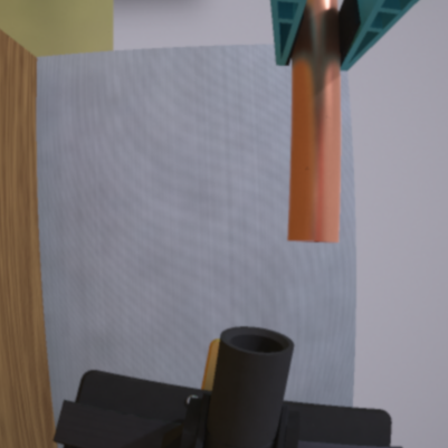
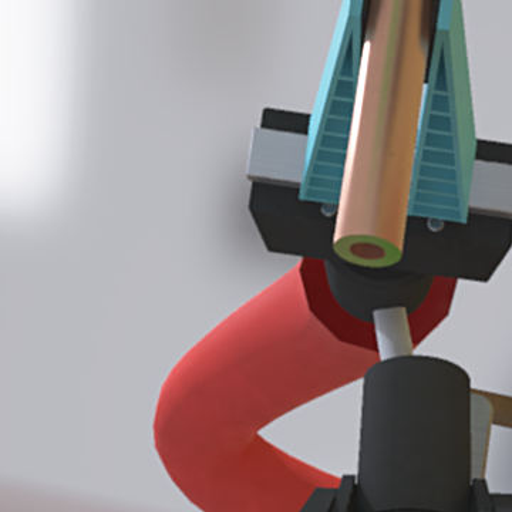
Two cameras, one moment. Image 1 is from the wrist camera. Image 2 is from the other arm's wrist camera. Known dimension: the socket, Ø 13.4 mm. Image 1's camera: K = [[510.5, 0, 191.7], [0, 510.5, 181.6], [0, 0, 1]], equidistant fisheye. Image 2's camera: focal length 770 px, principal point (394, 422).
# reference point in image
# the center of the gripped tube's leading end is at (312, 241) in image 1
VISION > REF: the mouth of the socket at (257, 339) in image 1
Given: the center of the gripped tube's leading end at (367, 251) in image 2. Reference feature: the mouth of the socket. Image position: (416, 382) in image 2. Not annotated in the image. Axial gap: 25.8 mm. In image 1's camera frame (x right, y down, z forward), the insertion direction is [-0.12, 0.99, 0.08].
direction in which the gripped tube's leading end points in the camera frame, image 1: [-0.06, 0.99, -0.13]
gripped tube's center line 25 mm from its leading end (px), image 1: (315, 140)
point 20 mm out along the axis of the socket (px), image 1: (269, 262)
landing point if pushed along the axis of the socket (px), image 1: (295, 341)
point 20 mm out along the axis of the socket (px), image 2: (419, 286)
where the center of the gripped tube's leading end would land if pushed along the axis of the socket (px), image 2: (359, 373)
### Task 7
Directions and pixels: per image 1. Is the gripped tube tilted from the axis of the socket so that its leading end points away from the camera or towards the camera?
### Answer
towards
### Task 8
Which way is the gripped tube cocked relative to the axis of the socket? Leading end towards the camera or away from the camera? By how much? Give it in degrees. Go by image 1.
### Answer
11° towards
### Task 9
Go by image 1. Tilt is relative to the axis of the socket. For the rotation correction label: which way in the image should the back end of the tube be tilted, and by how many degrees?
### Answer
Right, 6°
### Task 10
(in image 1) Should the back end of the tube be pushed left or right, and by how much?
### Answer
Right, 6°
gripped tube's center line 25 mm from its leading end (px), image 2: (384, 132)
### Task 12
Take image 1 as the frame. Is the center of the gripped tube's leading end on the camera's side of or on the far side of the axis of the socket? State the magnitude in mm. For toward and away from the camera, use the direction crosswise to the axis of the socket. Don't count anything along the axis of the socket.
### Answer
3 mm to the far side
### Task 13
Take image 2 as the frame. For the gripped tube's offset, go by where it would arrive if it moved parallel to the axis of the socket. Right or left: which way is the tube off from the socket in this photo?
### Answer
It's off to the left.
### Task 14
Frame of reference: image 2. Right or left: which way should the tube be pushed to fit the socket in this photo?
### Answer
It should be pushed to the right.
